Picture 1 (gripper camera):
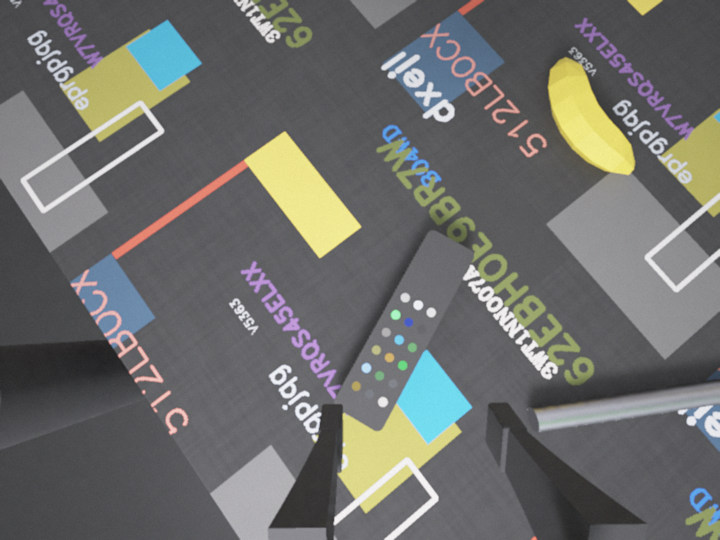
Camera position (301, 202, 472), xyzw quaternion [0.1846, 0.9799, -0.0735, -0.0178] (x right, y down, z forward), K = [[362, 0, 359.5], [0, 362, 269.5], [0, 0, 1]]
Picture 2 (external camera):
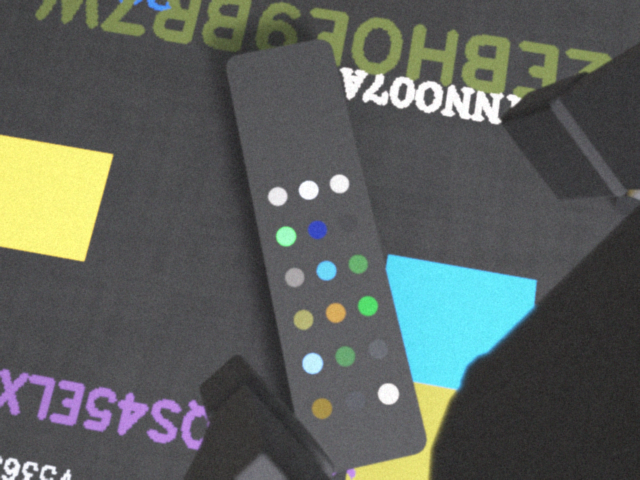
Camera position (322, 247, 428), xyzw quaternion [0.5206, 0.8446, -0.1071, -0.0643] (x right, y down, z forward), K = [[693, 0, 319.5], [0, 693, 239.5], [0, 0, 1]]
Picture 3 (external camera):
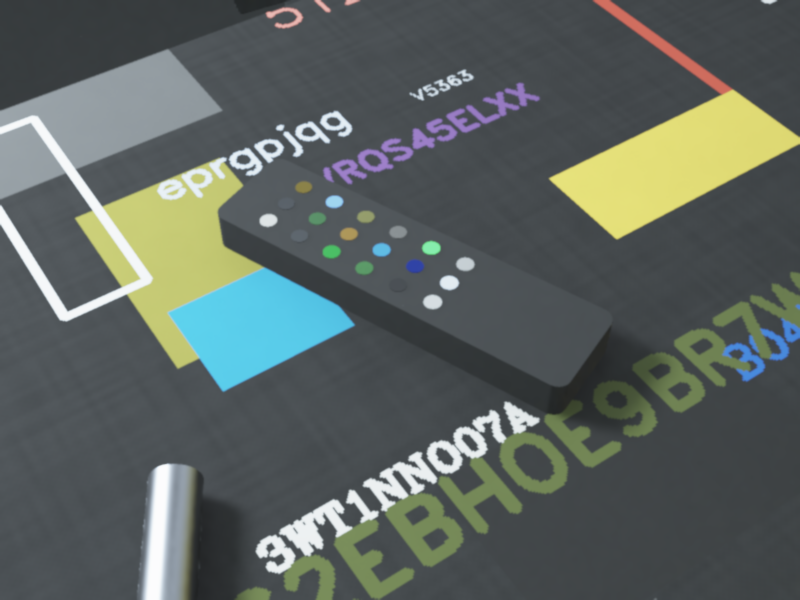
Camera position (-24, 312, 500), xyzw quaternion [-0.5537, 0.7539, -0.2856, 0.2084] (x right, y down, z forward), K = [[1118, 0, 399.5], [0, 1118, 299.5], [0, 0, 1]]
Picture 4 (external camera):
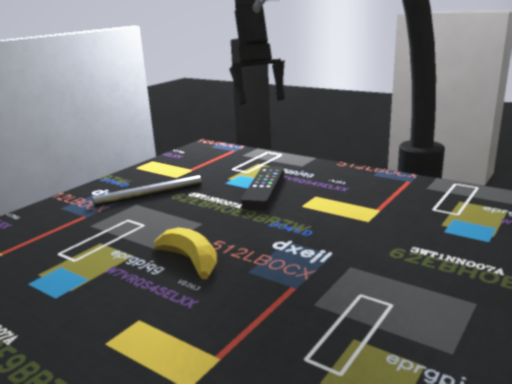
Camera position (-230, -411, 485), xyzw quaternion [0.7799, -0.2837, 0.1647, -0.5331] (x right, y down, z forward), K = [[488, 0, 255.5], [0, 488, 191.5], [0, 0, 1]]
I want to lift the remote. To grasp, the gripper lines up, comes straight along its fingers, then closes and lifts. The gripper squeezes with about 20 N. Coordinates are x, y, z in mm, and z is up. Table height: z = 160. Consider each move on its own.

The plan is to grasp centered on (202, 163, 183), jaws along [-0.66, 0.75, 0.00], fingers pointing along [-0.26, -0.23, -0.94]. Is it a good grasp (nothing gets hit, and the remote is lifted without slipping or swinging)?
No.

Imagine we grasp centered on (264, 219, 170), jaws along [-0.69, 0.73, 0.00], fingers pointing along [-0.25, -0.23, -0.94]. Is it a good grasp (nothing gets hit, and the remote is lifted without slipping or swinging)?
Yes

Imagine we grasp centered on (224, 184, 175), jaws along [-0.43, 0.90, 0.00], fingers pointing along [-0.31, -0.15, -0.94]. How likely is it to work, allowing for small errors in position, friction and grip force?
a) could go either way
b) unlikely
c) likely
a

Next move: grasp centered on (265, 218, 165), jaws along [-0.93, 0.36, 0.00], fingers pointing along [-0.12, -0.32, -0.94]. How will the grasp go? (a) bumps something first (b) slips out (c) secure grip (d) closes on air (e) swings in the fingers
a

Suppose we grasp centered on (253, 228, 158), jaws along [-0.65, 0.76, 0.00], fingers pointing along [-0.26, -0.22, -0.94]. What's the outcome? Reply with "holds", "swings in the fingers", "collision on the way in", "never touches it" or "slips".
collision on the way in

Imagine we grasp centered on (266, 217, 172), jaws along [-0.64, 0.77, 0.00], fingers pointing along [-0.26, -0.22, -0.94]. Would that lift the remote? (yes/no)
yes

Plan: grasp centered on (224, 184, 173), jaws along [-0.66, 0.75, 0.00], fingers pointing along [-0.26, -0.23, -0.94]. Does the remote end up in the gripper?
Yes.

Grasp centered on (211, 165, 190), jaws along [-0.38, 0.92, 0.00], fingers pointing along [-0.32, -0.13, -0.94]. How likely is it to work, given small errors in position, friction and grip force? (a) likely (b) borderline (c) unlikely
c

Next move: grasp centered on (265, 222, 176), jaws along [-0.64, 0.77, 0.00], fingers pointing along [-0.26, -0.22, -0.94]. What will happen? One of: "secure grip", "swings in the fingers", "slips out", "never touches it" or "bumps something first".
secure grip

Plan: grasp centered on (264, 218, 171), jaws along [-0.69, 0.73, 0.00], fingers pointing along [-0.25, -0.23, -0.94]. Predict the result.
It's held firmly, and lifts cleanly.
